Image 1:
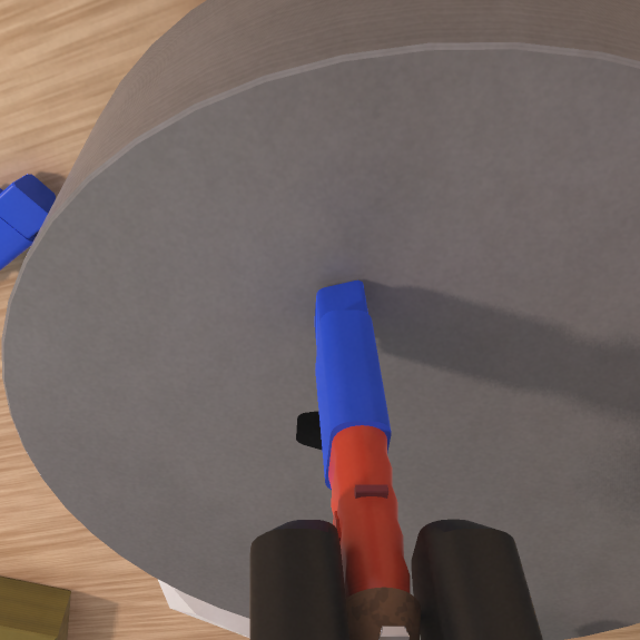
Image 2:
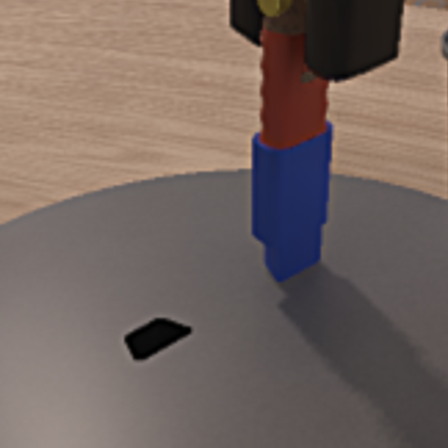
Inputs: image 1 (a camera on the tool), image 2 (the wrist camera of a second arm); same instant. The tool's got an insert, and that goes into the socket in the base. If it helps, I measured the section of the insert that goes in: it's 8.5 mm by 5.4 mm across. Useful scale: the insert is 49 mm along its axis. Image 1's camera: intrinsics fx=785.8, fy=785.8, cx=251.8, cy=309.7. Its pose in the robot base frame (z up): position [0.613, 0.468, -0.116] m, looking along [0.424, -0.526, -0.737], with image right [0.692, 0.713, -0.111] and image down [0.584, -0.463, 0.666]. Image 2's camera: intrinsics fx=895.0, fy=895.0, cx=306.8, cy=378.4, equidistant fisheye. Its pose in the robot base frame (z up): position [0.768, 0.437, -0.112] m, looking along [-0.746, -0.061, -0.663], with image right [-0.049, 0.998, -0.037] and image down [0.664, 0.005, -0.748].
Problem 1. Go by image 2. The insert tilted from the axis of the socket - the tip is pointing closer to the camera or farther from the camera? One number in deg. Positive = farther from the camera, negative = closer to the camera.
5
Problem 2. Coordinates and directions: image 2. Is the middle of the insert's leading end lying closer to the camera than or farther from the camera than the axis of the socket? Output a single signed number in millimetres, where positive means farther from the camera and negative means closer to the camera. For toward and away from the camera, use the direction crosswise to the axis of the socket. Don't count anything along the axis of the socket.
13
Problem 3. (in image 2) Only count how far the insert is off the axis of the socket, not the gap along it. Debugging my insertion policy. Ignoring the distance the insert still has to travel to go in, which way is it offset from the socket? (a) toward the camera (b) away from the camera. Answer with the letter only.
b
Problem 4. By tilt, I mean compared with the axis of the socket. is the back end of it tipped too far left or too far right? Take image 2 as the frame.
right
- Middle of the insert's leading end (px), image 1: [337, 306]
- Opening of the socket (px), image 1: [319, 430]
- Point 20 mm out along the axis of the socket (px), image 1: [311, 559]
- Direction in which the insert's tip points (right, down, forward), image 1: [0.00, -0.67, 0.74]
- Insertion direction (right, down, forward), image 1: [0.11, -0.67, 0.74]
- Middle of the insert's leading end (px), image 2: [288, 263]
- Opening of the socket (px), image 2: [154, 336]
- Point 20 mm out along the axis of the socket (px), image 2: [131, 208]
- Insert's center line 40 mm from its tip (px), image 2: [298, 9]
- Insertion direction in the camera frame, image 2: [0.04, 0.75, 0.66]
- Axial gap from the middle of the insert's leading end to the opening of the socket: 0 mm
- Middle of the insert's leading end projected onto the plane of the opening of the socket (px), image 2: [288, 266]
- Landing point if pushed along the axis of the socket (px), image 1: [337, 303]
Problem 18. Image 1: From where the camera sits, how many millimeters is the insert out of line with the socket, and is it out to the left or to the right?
1 mm, to the right
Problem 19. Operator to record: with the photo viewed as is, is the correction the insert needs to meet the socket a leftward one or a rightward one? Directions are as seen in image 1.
Leftward
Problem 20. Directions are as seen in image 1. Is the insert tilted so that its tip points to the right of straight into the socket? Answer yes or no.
no
